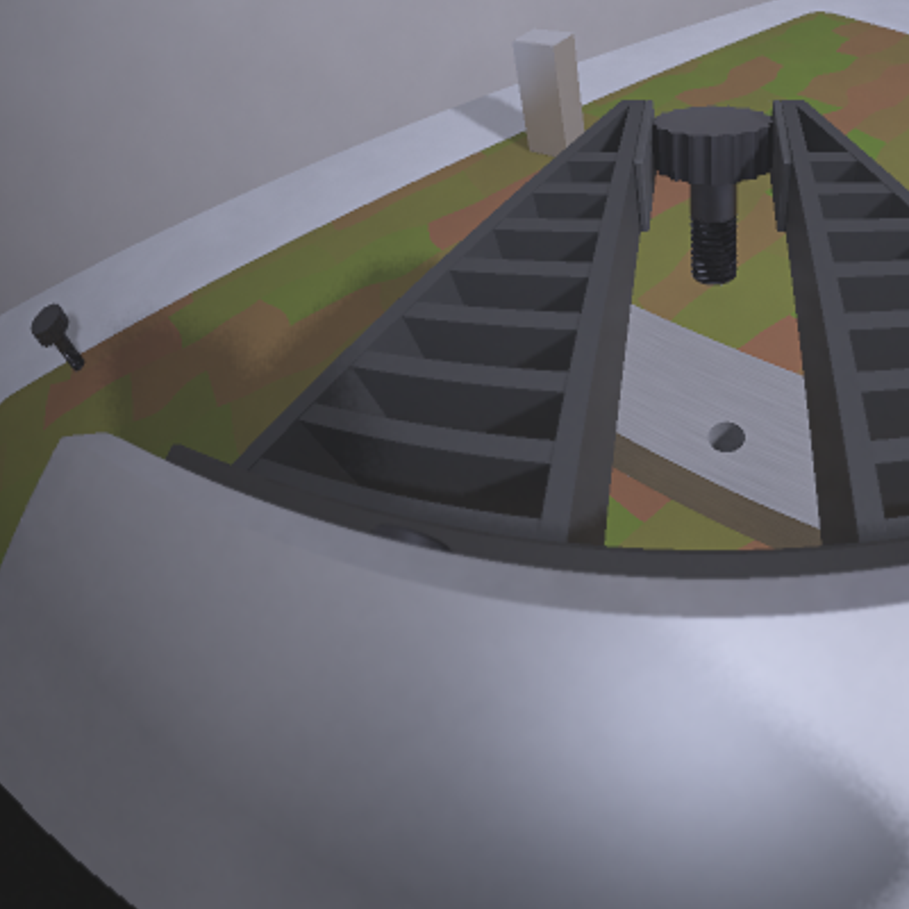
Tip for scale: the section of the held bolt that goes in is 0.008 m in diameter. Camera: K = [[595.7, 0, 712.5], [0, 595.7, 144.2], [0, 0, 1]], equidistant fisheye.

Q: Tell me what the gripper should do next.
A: Tilt the held bolt's top 13.8° toward the camera, pivoting on its tip. Move the held bolt 0.29 cm right and 0.18 cm away from the camera. Then slide it straight in.
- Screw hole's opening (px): (726, 437)
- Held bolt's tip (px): (714, 275)
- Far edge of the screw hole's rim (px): (726, 421)
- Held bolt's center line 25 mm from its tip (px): (712, 135)
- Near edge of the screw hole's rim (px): (726, 452)
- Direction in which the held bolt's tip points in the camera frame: [0.01, 0.96, 0.29]
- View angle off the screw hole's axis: 31.5°
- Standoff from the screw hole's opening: 5.61 cm
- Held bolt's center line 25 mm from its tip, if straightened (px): (714, 150)
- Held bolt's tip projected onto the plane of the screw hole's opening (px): (714, 443)
